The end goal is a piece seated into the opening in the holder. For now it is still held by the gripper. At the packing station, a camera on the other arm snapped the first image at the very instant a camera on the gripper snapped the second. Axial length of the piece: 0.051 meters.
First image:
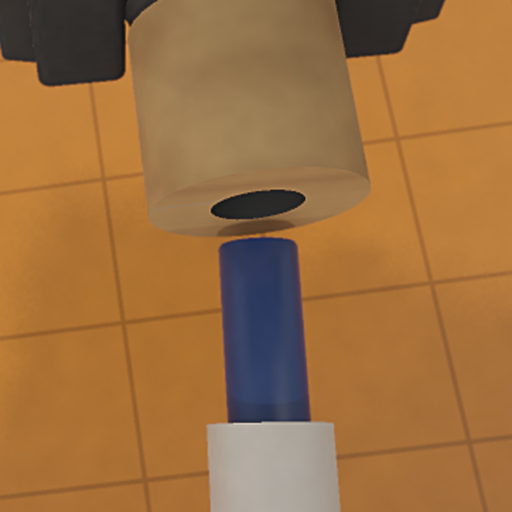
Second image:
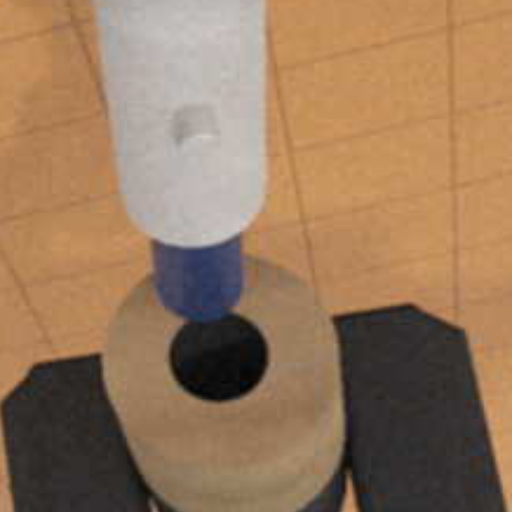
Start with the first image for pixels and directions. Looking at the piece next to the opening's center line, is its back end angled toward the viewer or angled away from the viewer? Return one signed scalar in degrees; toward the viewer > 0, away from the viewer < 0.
-3.6
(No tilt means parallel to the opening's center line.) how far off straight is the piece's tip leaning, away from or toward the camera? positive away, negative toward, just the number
-3.6°
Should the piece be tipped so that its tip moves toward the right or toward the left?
Its tip should move toward the left.
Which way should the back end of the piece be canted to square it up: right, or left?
It should be canted right.
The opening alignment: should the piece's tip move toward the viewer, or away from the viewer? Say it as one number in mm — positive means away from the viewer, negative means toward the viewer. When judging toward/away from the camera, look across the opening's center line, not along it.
-4
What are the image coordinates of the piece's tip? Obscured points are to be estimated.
(257, 244)
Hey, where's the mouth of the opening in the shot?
(257, 205)
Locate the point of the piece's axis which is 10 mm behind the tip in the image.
(267, 403)
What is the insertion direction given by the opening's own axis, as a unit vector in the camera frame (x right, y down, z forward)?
[-0.08, -0.94, 0.34]
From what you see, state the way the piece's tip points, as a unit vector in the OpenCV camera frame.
[-0.01, -0.96, 0.27]
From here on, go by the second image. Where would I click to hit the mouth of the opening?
(218, 356)
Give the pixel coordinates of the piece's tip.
(199, 285)
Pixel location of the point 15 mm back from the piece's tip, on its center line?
(189, 146)
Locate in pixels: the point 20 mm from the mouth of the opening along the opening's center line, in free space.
(182, 205)
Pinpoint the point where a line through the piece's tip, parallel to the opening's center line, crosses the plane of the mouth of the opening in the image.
(202, 295)
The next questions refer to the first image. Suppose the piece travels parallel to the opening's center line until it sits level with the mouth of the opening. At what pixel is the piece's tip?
(254, 223)
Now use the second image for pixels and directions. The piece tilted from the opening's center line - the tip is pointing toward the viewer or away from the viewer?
Toward
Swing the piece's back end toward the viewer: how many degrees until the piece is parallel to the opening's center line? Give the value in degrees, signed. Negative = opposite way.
4.1
